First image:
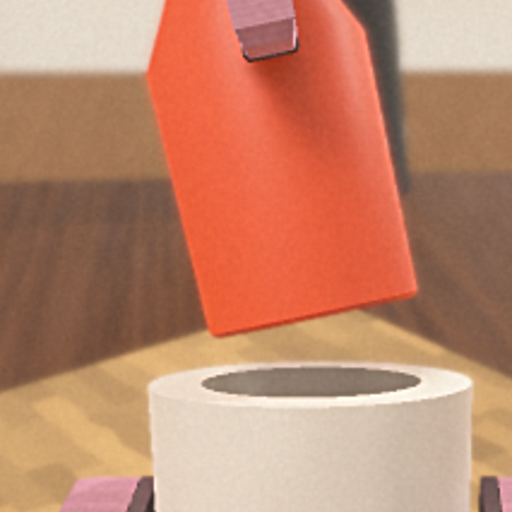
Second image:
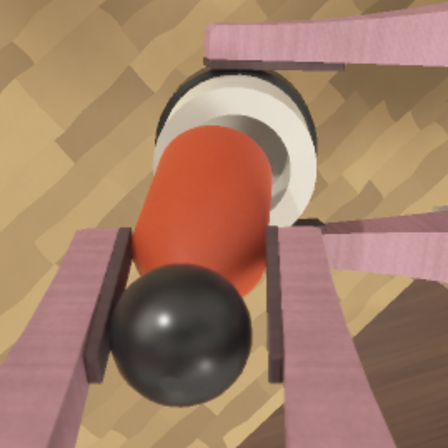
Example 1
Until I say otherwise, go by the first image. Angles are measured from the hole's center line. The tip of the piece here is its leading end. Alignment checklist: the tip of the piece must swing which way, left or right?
left

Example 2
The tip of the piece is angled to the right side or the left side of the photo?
It is angled to the right side.

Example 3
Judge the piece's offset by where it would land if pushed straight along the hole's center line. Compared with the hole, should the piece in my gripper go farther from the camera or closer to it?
It should go closer to the camera.

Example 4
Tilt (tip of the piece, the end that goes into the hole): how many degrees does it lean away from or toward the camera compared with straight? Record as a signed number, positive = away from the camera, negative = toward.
-4°

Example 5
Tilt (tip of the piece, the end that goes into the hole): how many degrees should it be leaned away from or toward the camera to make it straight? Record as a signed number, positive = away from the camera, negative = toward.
4°
